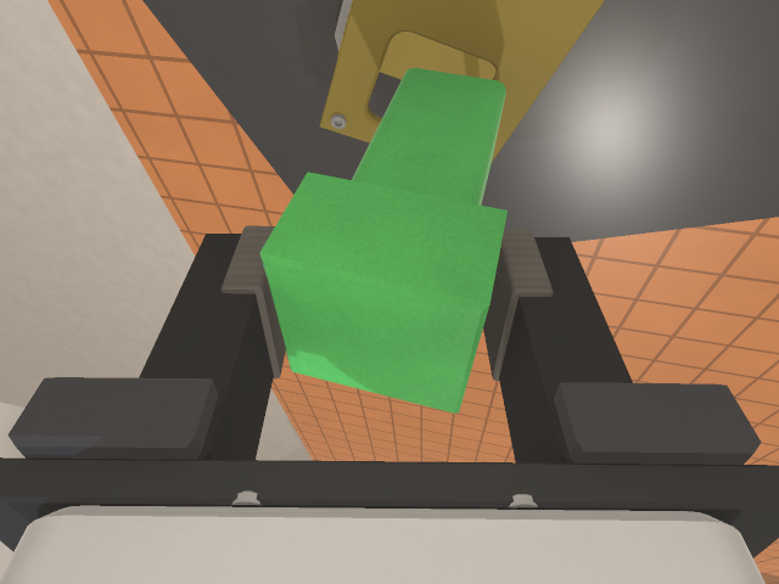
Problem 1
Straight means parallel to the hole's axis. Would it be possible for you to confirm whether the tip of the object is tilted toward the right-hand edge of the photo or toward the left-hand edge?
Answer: It is tilted toward the right-hand edge.

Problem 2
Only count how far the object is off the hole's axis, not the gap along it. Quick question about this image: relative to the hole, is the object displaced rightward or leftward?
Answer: It's displaced rightward.

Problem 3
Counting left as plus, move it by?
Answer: 6.9 mm

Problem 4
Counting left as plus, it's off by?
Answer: -6.9 mm

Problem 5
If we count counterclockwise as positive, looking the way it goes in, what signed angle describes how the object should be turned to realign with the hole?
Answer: -19°

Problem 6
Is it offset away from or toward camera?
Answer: Away

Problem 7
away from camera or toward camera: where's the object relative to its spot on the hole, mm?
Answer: away from camera, 1.0 mm

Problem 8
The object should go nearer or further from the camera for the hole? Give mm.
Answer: Nearer, 1.0 mm.

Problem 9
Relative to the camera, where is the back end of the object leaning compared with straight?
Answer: Toward the camera

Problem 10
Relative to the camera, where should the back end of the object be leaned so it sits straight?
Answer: Away from the camera

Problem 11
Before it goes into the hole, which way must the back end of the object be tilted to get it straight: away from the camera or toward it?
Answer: The back end must be tilted 7° away from the camera.
